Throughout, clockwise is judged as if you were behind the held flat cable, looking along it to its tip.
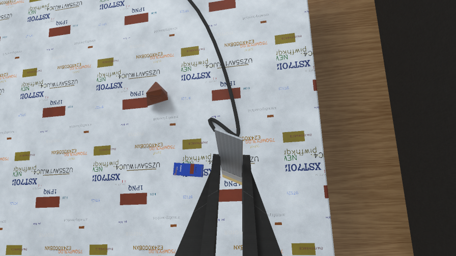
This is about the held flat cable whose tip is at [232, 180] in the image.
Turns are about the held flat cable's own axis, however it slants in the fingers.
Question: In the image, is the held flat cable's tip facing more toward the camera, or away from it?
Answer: Away
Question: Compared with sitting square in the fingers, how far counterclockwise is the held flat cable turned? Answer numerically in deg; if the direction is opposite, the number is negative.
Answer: -22
